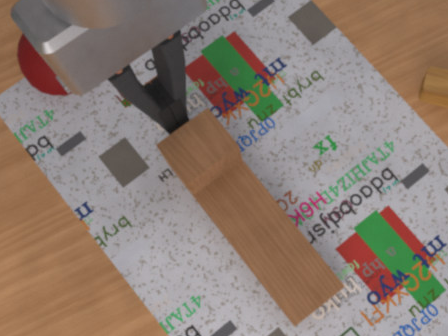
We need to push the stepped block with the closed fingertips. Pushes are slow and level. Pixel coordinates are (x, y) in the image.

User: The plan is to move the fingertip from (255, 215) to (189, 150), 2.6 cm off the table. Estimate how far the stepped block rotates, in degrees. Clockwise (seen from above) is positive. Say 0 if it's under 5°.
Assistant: 0
